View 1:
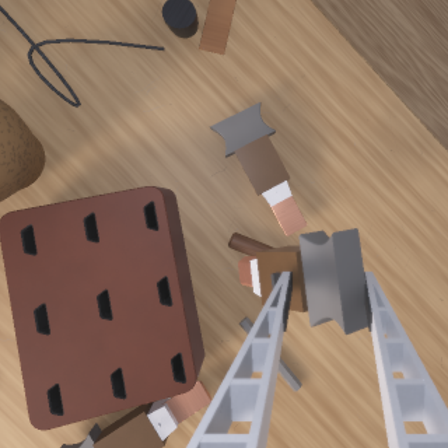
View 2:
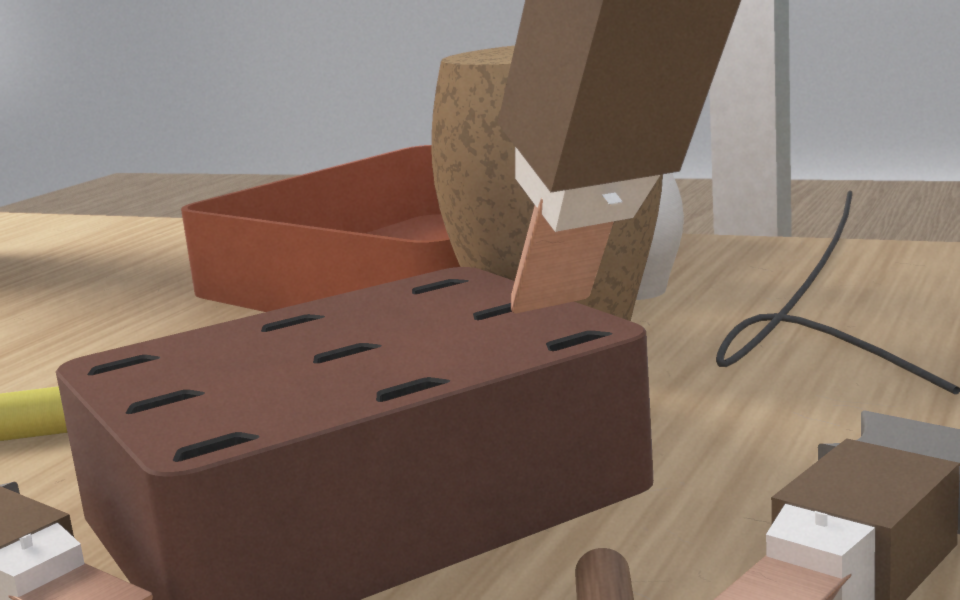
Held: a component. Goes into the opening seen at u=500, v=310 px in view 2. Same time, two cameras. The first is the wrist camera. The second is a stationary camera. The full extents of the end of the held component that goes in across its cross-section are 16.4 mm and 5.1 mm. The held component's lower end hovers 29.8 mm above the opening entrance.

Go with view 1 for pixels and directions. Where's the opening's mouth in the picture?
(91, 228)

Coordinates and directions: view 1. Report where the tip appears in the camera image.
(243, 271)

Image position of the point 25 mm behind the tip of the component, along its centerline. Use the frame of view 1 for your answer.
(266, 273)

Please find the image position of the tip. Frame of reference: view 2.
(545, 297)

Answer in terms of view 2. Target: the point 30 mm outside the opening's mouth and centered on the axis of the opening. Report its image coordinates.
(490, 198)

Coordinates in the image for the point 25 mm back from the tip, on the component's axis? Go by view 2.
(576, 189)

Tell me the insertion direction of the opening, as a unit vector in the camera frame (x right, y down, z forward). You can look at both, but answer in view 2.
[0.09, 0.95, 0.29]

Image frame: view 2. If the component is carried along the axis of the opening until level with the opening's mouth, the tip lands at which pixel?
(556, 447)

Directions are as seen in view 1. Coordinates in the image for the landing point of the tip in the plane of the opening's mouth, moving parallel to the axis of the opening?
(244, 264)

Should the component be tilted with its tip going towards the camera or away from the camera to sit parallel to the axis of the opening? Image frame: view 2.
Towards

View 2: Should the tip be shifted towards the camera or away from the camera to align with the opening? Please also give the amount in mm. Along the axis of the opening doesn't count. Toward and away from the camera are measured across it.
90.6 mm away

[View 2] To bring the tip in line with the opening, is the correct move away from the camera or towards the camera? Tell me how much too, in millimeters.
90.6 mm away

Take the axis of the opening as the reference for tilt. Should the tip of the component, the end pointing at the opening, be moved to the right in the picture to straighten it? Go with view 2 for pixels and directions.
Yes

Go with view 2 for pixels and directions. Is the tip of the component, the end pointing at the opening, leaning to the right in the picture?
No

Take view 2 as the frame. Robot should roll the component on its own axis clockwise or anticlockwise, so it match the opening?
anticlockwise

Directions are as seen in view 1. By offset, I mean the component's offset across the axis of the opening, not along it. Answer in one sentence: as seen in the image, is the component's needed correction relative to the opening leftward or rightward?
Its needed correction is leftward.

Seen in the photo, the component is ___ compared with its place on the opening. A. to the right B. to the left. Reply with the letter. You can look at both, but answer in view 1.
A
